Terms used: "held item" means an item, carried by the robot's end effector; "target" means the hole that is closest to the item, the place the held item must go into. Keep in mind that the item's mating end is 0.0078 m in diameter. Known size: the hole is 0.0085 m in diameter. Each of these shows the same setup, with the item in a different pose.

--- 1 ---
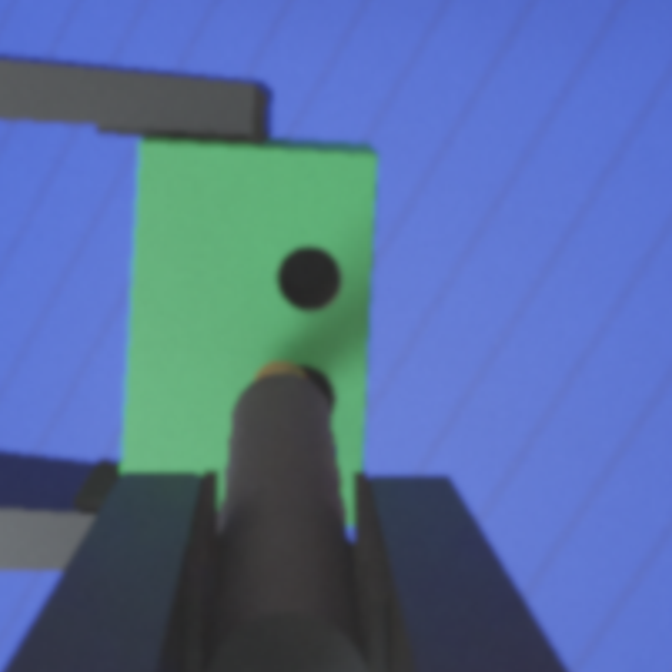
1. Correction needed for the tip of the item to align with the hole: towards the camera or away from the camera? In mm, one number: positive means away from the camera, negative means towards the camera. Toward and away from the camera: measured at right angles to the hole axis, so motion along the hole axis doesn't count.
+1.8
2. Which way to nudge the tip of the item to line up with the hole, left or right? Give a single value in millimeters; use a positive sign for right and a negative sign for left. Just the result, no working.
+3.0
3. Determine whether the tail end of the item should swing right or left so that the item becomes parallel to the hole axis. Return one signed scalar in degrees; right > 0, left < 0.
0
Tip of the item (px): (280, 389)
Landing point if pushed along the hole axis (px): (280, 385)

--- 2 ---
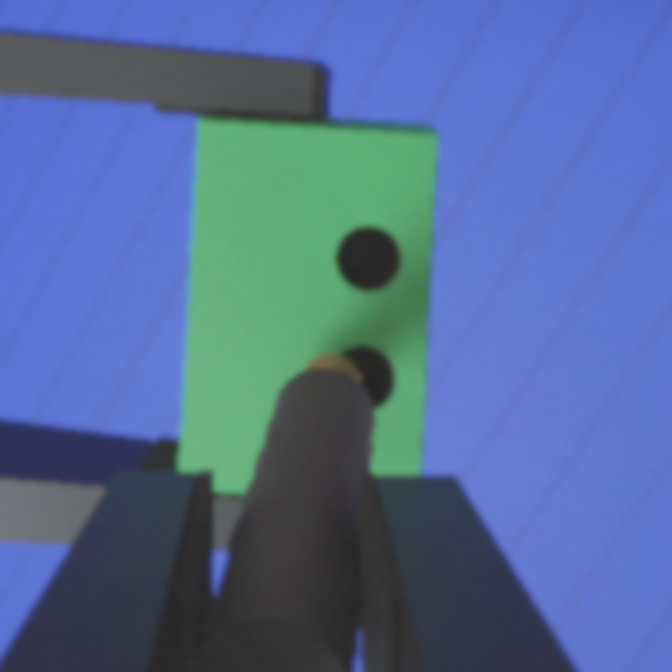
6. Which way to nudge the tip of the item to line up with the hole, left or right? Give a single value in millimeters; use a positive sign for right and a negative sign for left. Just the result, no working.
+4.2
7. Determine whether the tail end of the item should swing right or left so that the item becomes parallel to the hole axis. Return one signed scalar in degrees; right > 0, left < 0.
+3
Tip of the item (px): (331, 381)
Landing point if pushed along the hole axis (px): (331, 378)

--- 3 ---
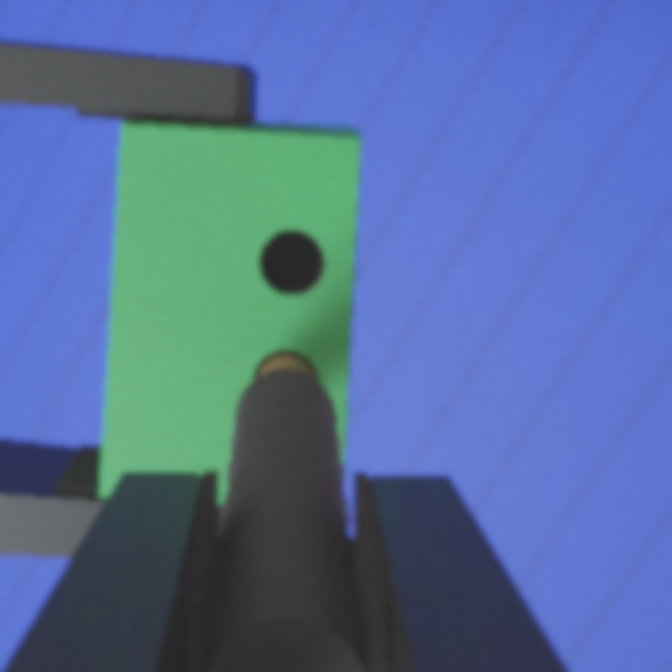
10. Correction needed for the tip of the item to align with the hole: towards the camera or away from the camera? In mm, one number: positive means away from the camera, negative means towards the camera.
0.0
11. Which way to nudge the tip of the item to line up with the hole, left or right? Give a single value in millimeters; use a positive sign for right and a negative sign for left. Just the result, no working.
0.0
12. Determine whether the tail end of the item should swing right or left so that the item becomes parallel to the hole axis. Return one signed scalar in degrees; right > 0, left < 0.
0
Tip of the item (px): (285, 383)
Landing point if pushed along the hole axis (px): (285, 383)

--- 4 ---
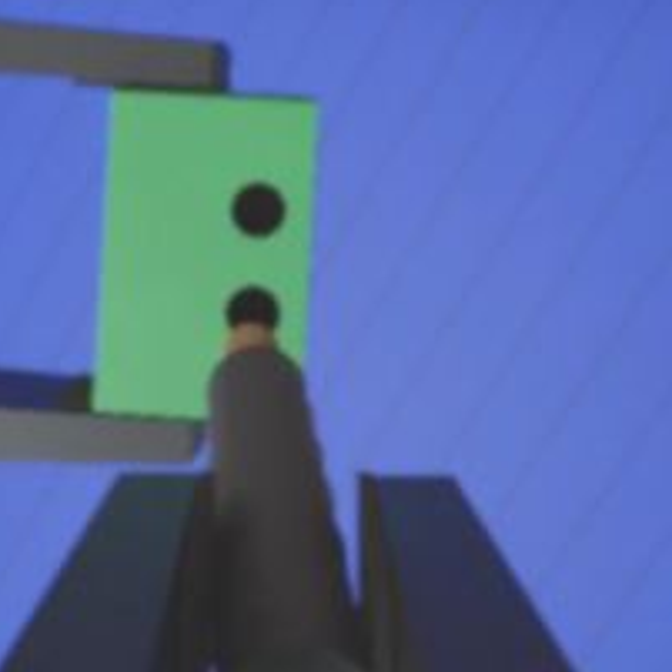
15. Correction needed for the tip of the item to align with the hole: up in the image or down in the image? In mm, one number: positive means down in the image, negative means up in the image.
+1.4
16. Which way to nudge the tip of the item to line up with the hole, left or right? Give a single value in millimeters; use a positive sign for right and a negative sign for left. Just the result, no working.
-0.5
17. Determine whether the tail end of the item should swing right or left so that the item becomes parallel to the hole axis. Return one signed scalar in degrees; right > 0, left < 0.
-4
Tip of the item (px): (251, 351)
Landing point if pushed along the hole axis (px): (256, 304)

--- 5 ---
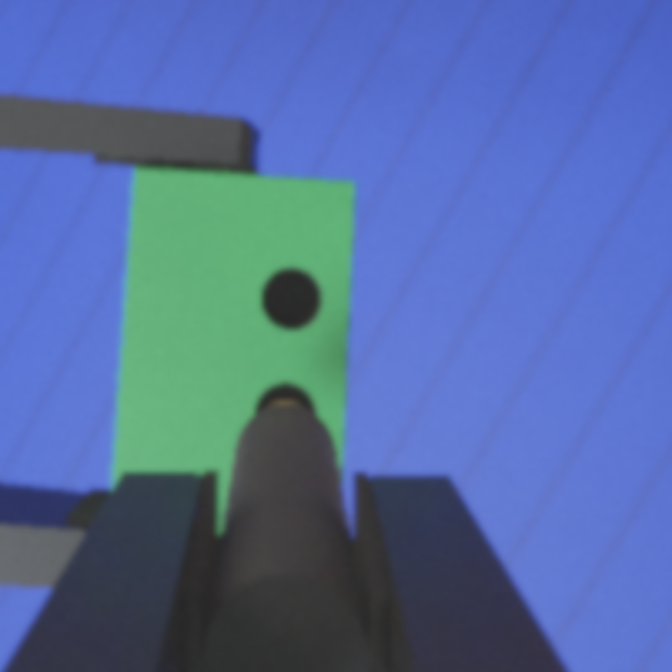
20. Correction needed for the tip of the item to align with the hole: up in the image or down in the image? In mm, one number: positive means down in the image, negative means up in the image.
+0.1
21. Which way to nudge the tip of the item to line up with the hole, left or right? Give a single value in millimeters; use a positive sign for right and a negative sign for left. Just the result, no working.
0.0
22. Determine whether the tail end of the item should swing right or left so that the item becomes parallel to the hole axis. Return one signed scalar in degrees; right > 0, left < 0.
0
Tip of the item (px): (285, 430)
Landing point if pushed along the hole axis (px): (285, 414)

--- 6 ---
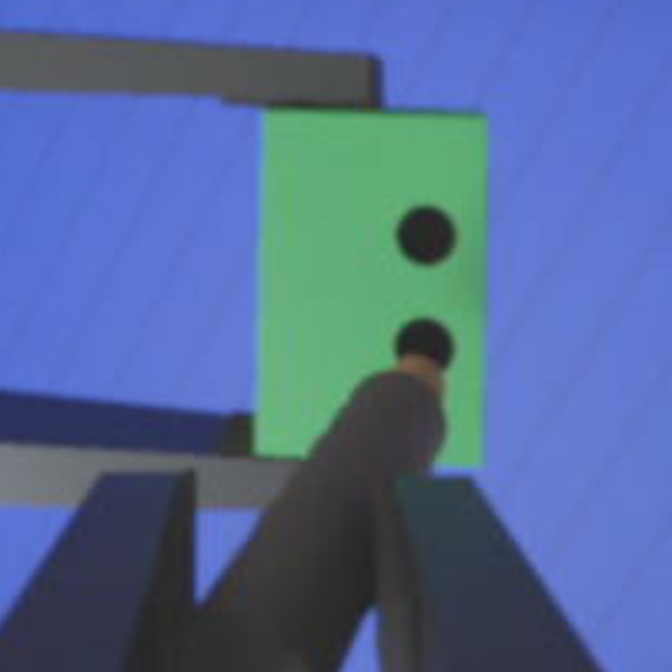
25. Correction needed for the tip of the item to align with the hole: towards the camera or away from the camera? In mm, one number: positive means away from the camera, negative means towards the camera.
-0.7
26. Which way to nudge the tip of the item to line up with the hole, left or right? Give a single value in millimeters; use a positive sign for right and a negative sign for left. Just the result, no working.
+1.7
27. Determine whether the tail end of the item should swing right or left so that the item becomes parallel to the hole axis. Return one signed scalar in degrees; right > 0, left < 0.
+12
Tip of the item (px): (416, 385)
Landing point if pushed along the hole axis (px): (413, 354)

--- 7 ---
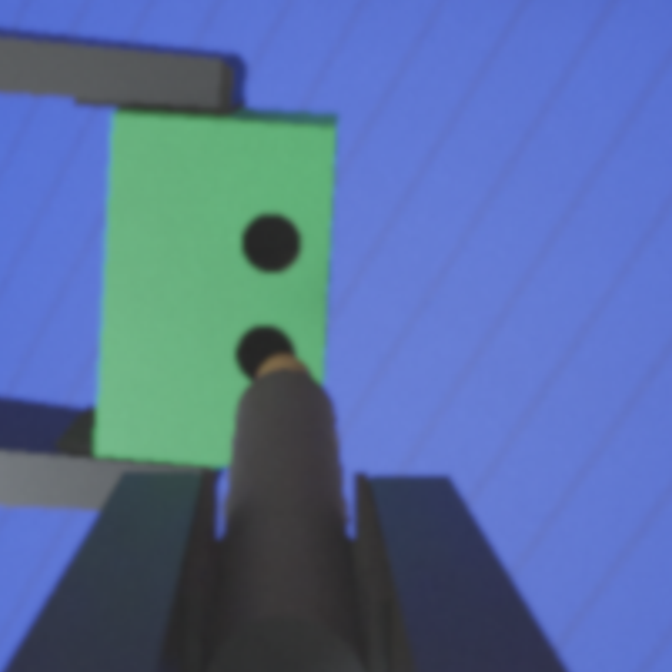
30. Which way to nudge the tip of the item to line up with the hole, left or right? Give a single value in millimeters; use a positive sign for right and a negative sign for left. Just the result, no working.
-3.4
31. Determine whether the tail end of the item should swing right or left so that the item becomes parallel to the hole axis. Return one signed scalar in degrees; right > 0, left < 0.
-3
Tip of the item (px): (285, 383)
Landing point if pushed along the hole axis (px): (289, 357)
